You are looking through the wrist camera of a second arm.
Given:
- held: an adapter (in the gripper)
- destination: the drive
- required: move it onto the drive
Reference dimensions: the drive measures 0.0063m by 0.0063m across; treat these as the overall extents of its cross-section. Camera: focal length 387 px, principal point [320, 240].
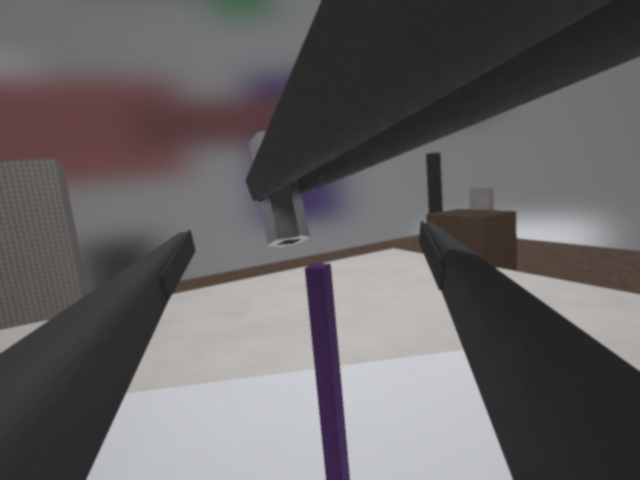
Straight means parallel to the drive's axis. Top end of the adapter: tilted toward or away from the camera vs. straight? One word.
away

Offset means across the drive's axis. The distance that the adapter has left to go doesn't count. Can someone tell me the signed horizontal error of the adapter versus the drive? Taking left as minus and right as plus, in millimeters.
-8.4 mm

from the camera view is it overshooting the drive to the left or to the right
to the left

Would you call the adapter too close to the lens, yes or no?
No

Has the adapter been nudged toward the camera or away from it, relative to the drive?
Away from it

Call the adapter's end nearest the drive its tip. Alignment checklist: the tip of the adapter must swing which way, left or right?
left
